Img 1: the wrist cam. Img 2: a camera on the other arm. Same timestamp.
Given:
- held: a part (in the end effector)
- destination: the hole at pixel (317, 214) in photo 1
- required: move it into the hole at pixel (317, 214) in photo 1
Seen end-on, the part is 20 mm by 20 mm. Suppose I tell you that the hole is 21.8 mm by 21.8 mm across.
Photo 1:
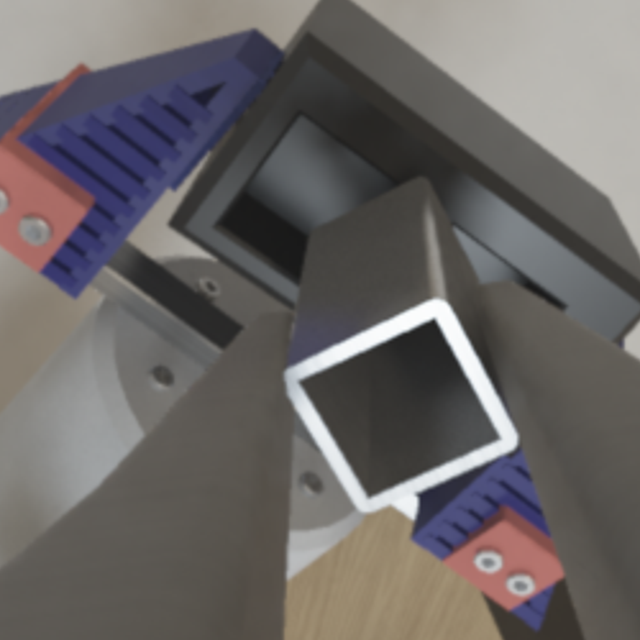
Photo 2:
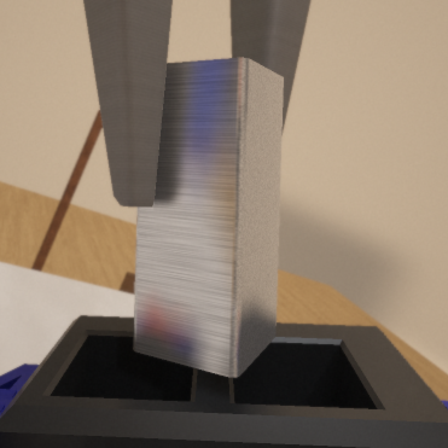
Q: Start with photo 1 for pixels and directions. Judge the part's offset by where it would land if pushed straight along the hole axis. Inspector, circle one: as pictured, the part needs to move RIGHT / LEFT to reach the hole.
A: Left

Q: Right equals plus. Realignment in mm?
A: -12.6 mm

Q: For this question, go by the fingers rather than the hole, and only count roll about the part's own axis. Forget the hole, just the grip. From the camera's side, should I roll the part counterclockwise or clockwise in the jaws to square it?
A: clockwise

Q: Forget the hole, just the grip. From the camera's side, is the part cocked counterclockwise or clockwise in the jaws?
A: counterclockwise

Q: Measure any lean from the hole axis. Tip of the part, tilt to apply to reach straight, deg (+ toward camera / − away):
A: 2°

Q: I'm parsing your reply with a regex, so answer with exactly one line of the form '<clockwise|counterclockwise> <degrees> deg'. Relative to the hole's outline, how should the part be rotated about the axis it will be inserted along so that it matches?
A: counterclockwise 26 deg

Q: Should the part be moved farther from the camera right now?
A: No
